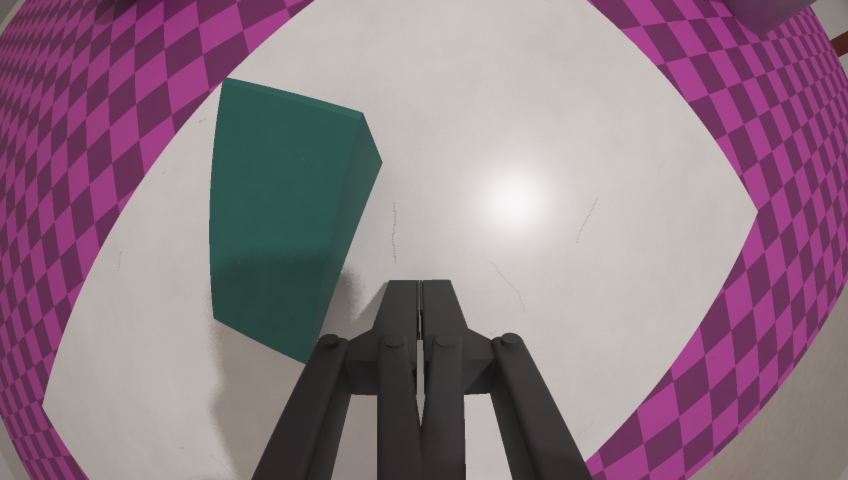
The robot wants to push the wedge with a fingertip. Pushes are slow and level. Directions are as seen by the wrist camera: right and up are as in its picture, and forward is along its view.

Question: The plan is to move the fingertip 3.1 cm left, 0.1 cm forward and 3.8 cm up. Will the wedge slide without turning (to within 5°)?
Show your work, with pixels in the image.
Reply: The push goes from (419, 294) to (332, 185).
In the image, it goes mostly up.
The center of mass is at (285, 209). Projected to the push's height, it's at (296, 212).
The push's line passes right of the center of mass.
Pushing up, right of the center of mass, turns it counterclockwise.
Answer: No
